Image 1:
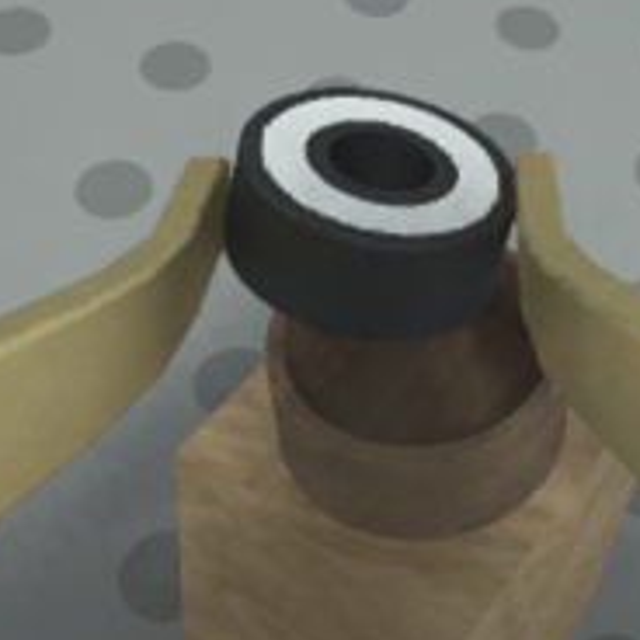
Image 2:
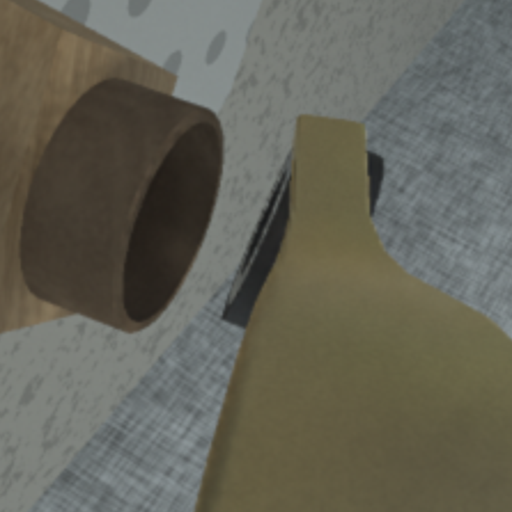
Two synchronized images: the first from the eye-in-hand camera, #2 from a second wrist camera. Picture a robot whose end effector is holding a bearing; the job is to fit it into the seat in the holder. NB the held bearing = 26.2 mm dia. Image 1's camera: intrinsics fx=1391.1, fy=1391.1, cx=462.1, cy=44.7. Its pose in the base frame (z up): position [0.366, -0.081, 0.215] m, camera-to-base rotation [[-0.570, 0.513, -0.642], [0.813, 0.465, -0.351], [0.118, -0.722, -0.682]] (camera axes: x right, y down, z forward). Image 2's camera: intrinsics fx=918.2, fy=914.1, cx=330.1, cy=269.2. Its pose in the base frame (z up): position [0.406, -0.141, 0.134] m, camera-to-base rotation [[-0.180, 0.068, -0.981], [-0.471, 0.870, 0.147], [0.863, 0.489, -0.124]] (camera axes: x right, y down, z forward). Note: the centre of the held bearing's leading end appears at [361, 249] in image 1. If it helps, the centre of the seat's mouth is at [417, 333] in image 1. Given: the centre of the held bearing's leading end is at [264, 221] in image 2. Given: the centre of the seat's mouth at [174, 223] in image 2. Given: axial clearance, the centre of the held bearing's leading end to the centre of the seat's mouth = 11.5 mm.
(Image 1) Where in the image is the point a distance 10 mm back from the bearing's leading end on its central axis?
[381, 161]
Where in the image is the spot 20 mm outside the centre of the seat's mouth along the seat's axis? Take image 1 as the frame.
[409, 187]
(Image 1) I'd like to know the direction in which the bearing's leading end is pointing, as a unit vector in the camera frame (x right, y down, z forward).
[-0.22, 0.87, 0.45]
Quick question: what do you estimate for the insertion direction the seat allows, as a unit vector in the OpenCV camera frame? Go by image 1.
[0.02, 0.79, 0.61]
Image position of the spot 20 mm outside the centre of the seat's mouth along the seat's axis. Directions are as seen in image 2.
[320, 276]
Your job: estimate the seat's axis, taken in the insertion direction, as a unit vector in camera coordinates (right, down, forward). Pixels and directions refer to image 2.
[-0.93, -0.34, 0.15]
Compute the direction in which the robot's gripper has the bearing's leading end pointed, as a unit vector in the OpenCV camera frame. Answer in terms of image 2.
[-0.91, -0.39, -0.15]
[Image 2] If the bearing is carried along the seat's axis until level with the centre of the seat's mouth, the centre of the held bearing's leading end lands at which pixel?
[178, 190]
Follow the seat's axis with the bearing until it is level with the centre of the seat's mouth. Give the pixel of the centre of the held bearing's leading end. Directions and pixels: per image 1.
[368, 329]
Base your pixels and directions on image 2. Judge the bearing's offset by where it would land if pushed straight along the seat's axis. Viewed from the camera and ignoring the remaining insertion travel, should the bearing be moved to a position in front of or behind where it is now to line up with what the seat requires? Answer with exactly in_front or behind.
behind
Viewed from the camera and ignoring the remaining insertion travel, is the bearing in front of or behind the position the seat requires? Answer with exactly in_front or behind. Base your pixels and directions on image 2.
in_front
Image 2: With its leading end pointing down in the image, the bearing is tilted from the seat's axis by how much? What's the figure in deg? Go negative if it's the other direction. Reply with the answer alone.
-3
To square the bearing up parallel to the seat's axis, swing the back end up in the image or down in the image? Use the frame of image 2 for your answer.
Up
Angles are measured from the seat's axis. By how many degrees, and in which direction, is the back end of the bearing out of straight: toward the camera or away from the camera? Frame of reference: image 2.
17°, away from the camera
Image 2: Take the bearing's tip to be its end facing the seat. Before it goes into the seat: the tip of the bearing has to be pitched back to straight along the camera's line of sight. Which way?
Away from the lens
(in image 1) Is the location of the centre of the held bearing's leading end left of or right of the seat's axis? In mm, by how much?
Left, 4.9 mm
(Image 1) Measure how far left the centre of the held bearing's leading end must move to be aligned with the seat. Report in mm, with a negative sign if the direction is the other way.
-4.9
